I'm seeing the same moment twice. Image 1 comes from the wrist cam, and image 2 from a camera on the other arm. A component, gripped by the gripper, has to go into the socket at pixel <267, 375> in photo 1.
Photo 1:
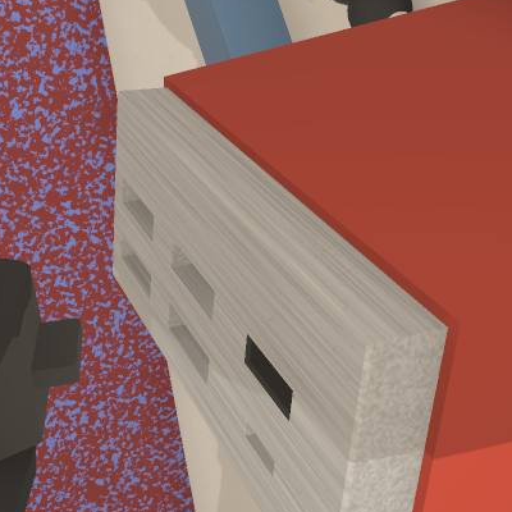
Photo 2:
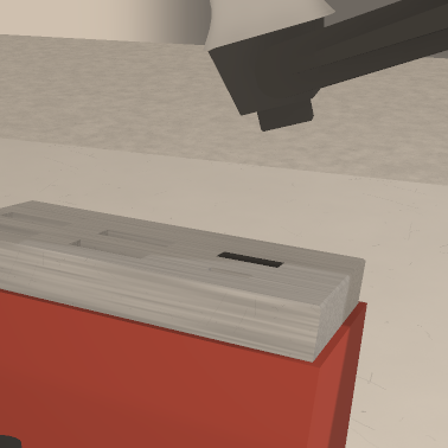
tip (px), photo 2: (287, 125)
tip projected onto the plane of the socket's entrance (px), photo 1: (279, 311)
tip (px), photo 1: (79, 348)
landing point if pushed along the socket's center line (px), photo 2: (271, 250)
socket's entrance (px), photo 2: (250, 259)
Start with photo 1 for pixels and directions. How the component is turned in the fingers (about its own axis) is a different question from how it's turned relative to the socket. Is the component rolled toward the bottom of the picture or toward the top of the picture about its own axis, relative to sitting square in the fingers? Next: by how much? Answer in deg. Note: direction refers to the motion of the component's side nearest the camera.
down, 9.5°
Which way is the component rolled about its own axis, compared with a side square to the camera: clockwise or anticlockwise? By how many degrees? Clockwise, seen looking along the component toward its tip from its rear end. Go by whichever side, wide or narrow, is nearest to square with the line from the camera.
clockwise, 30.7°
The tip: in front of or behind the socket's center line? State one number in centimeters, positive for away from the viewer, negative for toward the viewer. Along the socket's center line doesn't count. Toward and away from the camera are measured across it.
-0.9
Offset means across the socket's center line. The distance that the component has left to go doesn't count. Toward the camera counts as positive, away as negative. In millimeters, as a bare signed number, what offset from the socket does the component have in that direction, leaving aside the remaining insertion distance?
9
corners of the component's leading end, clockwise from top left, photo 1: (79, 318), (82, 334), (79, 380), (75, 364)
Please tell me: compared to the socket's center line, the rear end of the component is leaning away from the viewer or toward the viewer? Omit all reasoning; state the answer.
away
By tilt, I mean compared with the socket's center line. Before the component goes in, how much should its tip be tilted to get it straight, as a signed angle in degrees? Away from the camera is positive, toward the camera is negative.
+20.2°
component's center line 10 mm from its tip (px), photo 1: (10, 358)
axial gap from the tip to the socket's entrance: 3.2 cm
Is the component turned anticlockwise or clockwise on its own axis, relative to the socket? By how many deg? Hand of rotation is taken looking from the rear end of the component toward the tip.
anticlockwise, 5.4°
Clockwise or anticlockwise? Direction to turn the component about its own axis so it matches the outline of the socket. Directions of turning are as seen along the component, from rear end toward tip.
clockwise
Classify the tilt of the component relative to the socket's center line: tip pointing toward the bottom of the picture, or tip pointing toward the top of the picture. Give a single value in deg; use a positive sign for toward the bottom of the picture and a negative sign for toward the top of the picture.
2.5
